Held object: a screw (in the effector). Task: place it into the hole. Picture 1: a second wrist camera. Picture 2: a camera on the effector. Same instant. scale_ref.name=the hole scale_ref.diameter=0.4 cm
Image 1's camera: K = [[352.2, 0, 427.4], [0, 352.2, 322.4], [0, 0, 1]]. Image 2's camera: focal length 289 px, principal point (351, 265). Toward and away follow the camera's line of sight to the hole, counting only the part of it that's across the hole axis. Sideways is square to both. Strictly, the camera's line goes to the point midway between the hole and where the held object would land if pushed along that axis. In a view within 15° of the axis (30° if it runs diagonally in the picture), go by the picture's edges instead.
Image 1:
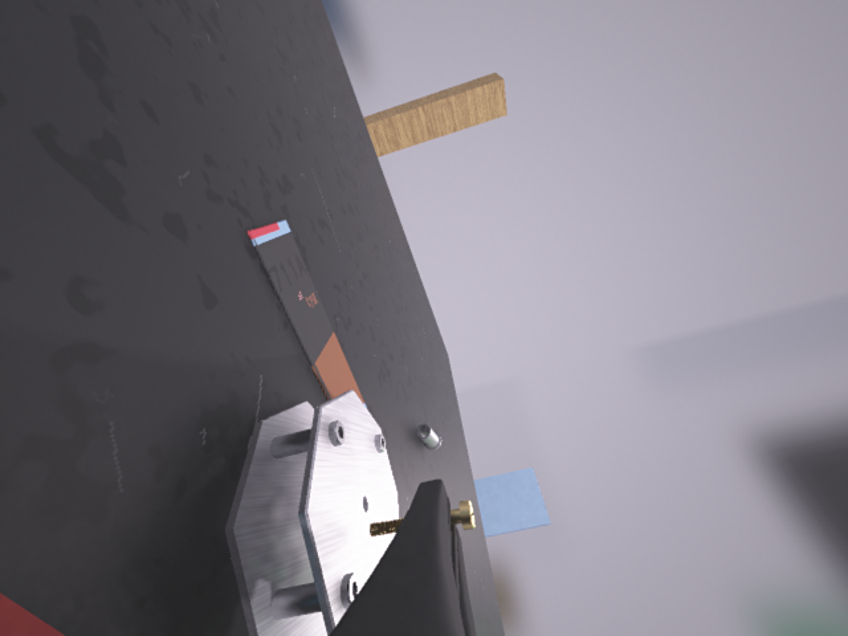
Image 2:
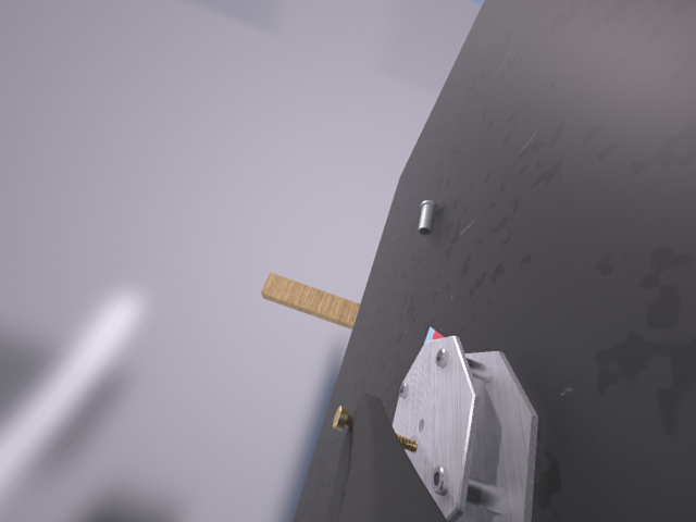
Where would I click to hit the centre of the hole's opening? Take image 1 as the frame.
(365, 504)

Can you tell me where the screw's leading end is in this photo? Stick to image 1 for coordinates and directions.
(371, 529)

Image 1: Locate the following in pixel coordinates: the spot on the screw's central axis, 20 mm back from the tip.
(457, 516)

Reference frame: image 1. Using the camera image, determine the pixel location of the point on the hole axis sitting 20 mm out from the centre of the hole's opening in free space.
(441, 487)

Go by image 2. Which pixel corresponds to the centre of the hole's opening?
(421, 425)

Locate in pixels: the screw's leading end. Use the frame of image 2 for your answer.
(415, 447)

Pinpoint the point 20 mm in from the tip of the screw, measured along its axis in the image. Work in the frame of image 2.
(347, 420)

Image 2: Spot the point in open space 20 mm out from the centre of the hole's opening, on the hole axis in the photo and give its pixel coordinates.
(359, 404)

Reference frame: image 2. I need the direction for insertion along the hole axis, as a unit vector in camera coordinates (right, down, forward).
[0.94, 0.34, 0.02]

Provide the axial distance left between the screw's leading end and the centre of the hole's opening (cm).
0.36 cm

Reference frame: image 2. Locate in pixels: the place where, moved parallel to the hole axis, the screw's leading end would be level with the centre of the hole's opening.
(427, 451)

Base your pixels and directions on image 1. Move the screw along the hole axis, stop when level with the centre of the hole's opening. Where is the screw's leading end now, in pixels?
(356, 533)

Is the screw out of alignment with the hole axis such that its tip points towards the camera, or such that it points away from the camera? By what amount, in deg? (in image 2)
away, 2.0 degrees

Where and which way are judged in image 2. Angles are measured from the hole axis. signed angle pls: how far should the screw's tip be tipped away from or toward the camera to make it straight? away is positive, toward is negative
-2.0°

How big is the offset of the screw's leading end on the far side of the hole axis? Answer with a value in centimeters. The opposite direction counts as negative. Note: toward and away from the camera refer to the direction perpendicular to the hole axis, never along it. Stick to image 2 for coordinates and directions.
-0.76

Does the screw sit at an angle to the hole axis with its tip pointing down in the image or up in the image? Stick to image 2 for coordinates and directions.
down

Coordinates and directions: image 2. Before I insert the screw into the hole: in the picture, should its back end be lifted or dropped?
Dropped

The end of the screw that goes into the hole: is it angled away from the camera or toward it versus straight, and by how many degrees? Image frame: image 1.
Toward the camera, 1.8°

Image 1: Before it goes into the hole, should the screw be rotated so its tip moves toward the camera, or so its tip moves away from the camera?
It should be rotated so its tip moves away from the camera.
